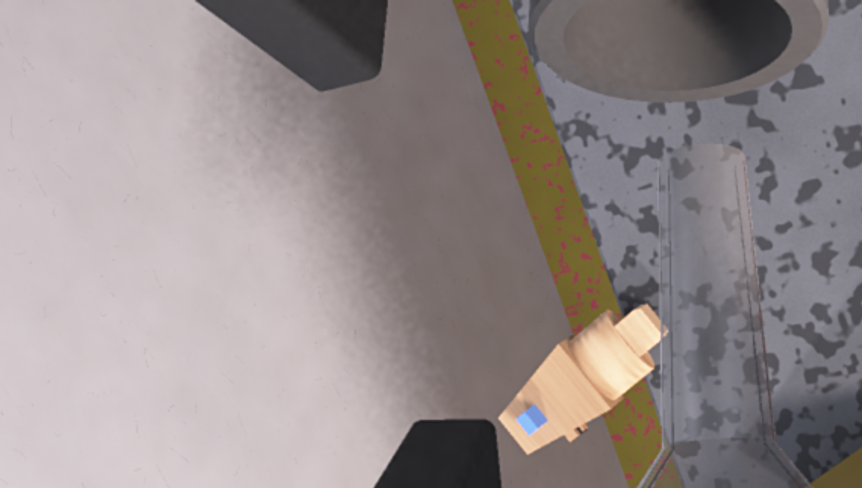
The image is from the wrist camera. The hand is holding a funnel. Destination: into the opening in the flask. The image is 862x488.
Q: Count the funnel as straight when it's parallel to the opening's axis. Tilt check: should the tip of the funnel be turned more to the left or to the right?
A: right
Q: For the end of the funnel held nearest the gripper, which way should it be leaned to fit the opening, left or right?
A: left
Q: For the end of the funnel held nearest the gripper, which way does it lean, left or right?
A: right
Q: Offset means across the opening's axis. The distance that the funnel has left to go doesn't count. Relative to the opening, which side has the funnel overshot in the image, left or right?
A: Right
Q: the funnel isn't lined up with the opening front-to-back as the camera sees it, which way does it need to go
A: forward, toward the camera
